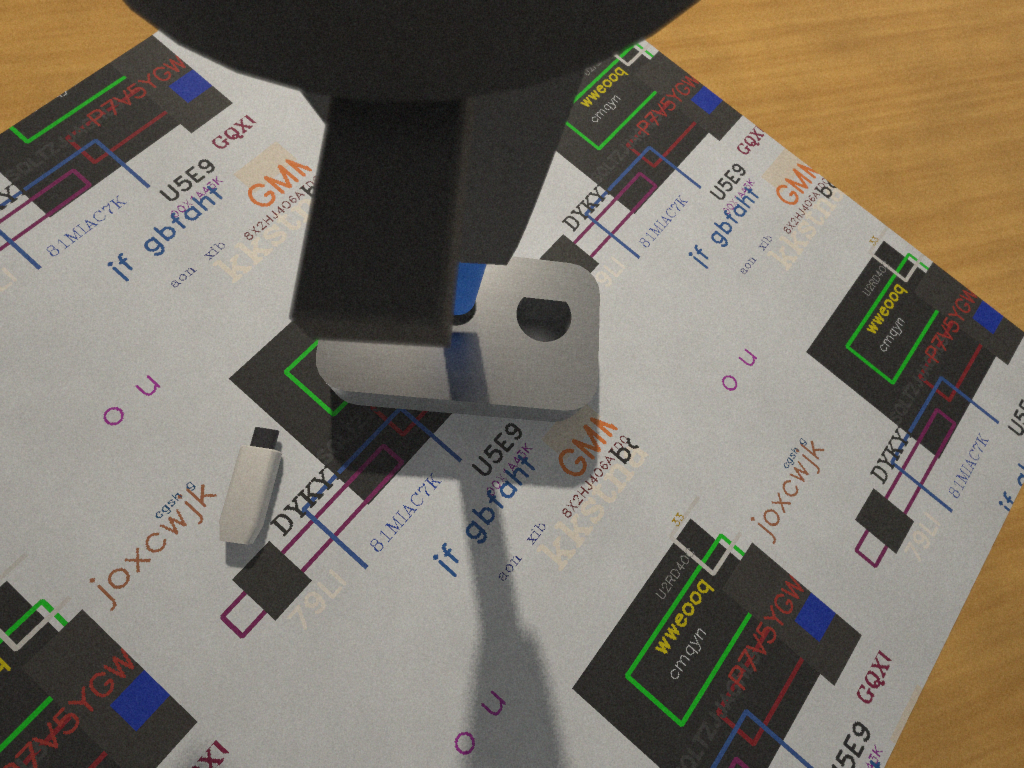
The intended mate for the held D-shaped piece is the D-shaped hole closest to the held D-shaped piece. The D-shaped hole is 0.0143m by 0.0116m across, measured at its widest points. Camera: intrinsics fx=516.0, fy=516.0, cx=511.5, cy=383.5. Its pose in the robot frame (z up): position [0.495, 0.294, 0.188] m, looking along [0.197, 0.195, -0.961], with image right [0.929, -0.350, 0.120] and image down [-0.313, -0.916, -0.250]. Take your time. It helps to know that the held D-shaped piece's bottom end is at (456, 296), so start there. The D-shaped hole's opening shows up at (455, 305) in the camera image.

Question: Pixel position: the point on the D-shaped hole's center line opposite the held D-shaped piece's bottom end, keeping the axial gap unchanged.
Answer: (455, 293)
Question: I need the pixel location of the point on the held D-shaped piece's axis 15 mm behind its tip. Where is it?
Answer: (459, 280)
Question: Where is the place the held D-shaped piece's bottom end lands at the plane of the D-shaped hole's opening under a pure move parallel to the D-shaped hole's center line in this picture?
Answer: (456, 309)
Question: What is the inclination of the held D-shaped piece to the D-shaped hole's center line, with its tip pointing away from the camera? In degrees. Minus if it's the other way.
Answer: 5
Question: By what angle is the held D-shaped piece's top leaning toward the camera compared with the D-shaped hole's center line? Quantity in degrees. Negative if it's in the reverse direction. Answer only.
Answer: 5
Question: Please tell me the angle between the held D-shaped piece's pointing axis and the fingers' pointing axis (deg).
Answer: 11°
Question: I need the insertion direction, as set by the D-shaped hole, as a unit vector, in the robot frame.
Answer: [0.00, 0.00, -1.00]
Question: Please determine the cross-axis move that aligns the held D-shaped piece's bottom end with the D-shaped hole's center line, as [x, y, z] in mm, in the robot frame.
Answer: [0.1, 1.2, 0.0]
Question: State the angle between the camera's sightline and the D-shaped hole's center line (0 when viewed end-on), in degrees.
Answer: 23°
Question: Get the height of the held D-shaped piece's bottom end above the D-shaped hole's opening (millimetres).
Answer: 10 mm
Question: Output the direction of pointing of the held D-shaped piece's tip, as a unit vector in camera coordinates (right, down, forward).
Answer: [-0.17, 0.15, 0.97]
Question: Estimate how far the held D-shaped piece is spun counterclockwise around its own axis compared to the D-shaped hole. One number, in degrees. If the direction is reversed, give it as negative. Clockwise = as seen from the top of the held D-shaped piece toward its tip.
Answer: 0
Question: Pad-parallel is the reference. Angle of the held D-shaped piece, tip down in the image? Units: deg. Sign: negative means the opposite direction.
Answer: -5
